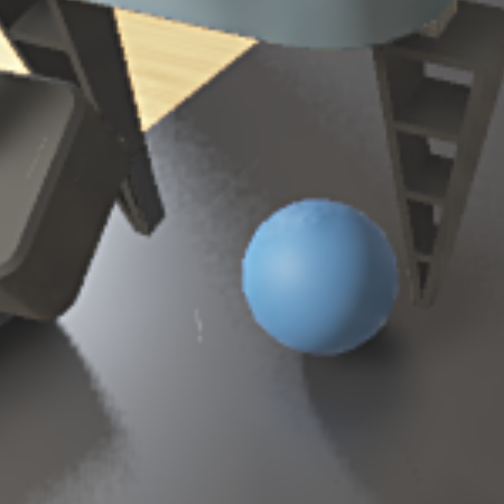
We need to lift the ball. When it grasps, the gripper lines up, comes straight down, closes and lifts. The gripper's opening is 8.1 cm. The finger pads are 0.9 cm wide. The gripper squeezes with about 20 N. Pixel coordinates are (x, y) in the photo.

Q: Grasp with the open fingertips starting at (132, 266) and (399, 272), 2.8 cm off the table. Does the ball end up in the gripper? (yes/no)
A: yes
